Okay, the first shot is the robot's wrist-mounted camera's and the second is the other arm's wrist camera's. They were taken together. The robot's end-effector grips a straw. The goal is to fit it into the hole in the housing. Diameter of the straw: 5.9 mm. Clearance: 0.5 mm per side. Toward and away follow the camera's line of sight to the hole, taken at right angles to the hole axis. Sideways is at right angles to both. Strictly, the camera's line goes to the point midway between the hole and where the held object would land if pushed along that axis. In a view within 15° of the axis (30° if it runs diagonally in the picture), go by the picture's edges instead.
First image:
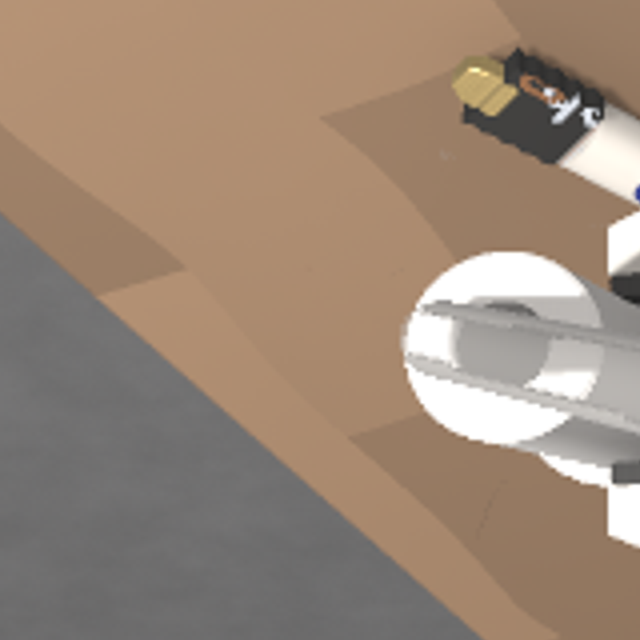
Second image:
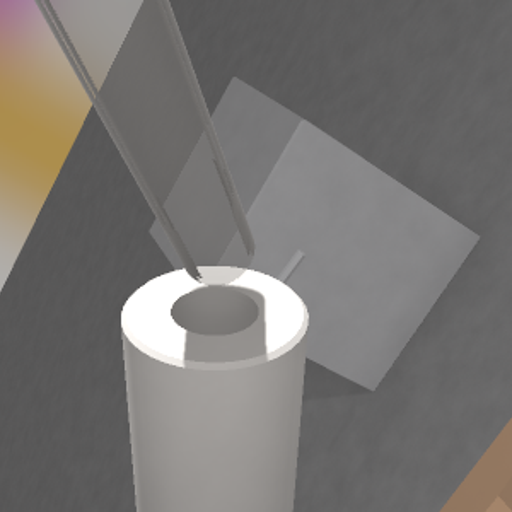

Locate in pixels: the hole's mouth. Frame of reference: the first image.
(503, 345)

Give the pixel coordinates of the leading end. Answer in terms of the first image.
(441, 339)

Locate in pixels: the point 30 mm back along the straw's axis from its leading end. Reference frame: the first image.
(601, 375)

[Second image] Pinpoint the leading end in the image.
(217, 250)

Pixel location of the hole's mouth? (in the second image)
(214, 310)

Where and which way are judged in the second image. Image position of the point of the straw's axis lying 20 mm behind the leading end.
(149, 101)

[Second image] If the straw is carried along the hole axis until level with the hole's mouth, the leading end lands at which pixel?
(217, 287)

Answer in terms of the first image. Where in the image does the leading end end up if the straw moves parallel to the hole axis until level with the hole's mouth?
(456, 344)

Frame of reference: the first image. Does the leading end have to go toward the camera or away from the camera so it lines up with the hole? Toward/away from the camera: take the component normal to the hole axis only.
toward

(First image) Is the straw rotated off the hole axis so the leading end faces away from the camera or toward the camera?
away

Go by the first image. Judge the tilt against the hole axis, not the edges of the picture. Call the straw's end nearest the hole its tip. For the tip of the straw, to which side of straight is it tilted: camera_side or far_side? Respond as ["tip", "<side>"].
["tip", "far_side"]
